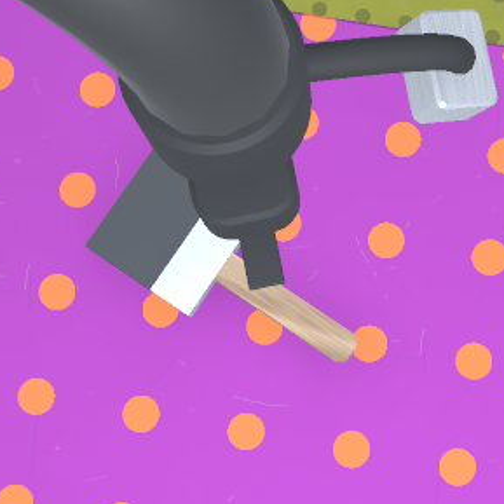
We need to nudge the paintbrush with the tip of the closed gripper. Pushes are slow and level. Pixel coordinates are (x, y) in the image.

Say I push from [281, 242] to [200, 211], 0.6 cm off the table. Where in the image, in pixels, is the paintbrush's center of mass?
[208, 256]

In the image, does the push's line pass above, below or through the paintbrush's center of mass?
Above it

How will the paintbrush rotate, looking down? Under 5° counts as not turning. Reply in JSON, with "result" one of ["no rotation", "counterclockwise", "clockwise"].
{"result": "counterclockwise"}
